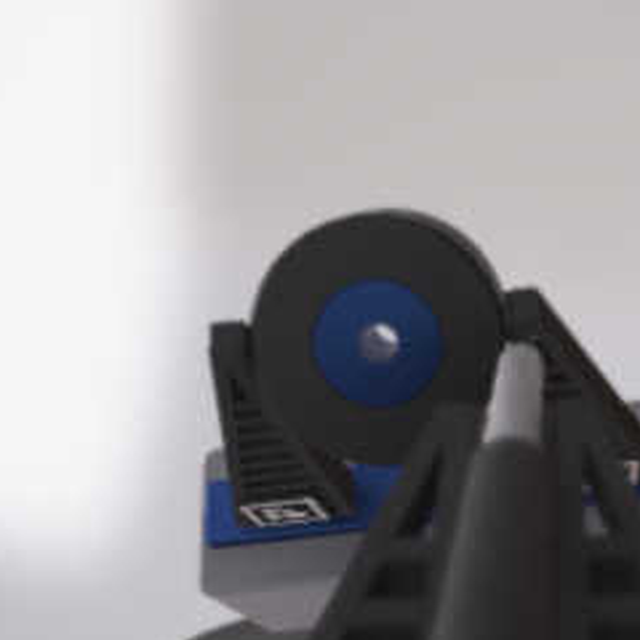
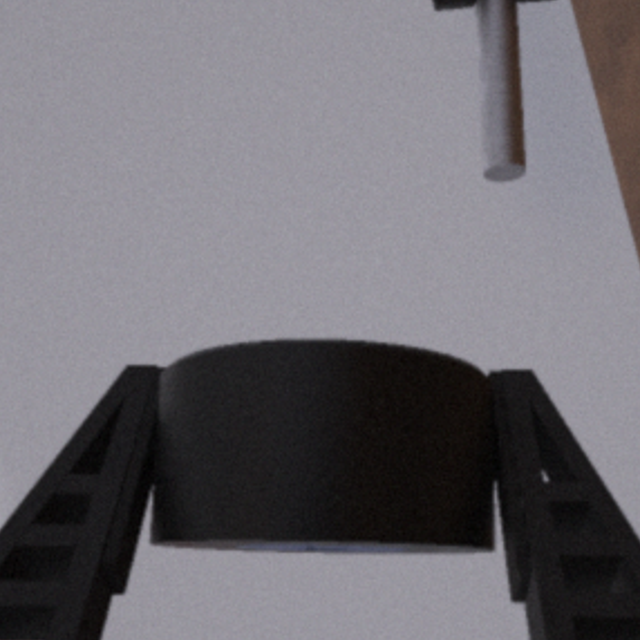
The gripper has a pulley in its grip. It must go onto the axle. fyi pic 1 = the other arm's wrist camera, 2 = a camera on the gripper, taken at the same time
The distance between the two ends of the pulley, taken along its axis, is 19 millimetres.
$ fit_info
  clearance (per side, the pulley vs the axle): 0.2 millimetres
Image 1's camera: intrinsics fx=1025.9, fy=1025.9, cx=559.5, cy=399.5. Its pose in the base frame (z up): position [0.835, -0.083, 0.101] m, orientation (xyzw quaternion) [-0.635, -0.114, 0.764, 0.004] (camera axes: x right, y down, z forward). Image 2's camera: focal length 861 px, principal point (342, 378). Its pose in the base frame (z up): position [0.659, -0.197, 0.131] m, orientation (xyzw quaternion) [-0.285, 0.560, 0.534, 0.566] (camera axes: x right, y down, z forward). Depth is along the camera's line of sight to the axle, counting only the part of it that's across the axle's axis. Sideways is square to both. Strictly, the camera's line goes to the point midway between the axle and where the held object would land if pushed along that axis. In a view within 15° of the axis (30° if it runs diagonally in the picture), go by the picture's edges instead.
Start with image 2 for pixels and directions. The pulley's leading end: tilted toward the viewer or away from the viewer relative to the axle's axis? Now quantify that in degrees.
away, 2°
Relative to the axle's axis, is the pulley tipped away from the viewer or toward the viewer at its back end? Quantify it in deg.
toward, 2°
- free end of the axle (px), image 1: (520, 365)
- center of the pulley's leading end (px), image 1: (377, 344)
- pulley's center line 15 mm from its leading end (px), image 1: (390, 328)
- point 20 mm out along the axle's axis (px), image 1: (524, 333)
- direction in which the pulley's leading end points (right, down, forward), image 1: [0.04, 0.22, -0.97]
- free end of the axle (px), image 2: (504, 173)
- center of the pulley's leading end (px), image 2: (327, 380)
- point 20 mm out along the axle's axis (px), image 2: (512, 331)
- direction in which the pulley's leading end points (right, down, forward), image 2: [0.02, -0.97, 0.23]
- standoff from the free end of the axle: 25.7 mm
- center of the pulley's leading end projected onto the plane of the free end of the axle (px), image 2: (325, 175)
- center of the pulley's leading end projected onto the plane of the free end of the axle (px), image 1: (345, 387)
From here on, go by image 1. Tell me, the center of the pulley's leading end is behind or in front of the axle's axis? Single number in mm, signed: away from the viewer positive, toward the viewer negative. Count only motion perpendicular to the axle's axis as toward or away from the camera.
11.7
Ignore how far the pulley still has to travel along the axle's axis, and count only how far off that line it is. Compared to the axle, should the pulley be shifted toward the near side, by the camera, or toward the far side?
Toward the near side, 11.7 mm.
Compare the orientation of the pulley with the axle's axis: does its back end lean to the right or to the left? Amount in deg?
0°
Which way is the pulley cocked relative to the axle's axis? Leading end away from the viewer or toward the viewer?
toward
